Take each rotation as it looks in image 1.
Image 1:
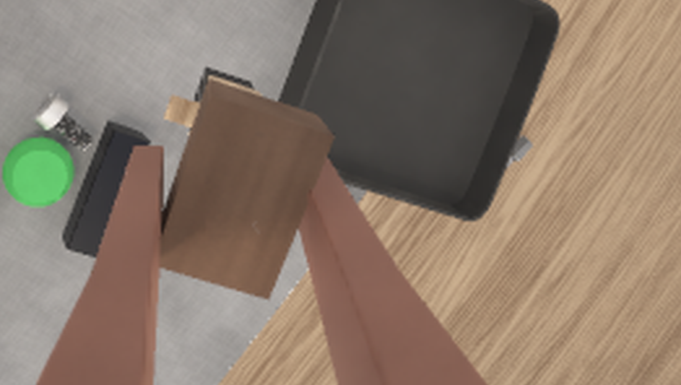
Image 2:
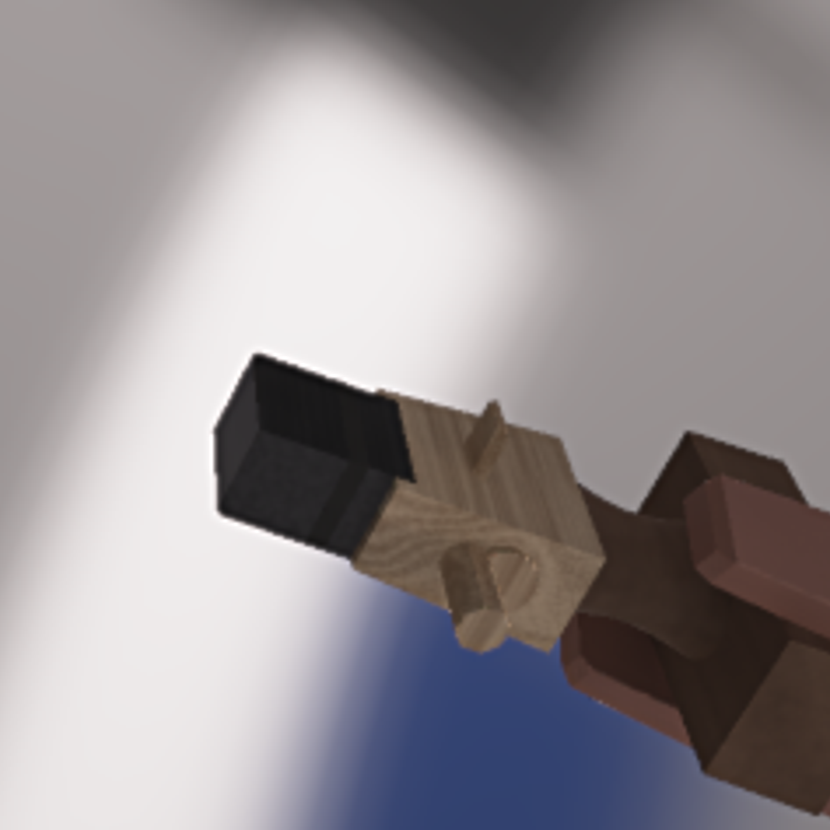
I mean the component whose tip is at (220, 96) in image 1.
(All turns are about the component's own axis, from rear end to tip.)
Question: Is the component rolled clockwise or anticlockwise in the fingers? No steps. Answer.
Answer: Clockwise

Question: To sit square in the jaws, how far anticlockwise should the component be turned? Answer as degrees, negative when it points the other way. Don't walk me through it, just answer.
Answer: +18
